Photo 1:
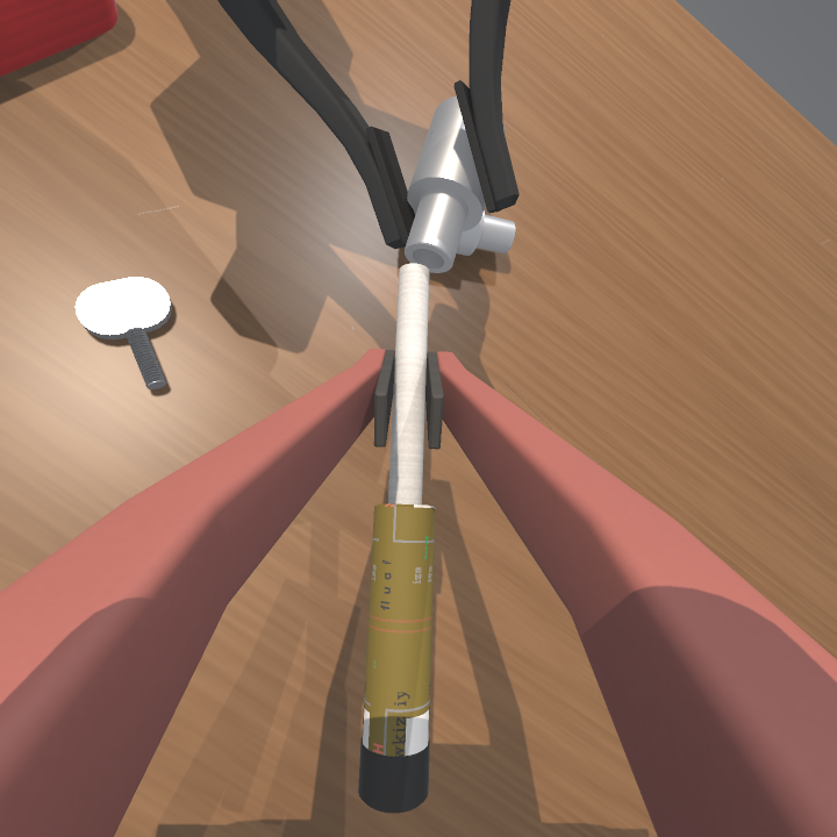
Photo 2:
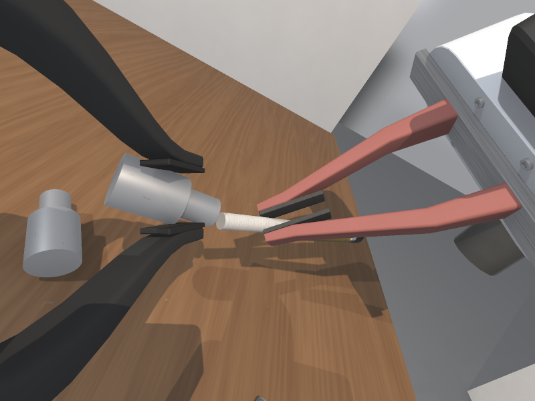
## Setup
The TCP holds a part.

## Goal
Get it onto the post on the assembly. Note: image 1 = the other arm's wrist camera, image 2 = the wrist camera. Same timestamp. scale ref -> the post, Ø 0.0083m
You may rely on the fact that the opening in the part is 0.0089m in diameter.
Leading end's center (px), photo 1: [428, 259]
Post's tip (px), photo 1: [414, 271]
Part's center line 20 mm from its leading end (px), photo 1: [447, 197]
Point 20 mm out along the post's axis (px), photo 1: [417, 205]
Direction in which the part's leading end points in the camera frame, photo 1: [-0.27, 0.94, -0.21]
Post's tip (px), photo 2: [220, 220]
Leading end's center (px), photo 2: [213, 212]
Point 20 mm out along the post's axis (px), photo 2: [180, 217]
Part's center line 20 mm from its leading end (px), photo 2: [172, 198]
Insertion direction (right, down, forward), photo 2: [0.73, 0.13, 0.67]
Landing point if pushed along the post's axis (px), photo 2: [219, 213]
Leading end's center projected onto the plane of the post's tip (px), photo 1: [427, 271]

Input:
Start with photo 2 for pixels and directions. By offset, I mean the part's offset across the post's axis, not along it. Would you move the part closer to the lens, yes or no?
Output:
Yes

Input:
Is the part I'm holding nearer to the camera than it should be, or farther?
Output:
It's farther than it should be.

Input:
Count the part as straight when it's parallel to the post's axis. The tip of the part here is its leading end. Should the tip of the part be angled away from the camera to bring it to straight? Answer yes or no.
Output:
yes

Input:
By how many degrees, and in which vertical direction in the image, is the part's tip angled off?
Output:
12° down

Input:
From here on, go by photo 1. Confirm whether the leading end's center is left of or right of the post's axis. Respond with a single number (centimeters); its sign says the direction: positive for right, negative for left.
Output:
0.4

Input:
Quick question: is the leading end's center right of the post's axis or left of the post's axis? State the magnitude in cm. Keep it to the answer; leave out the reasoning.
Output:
0.4 cm right

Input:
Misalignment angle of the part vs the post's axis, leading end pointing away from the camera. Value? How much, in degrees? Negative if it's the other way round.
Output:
-1
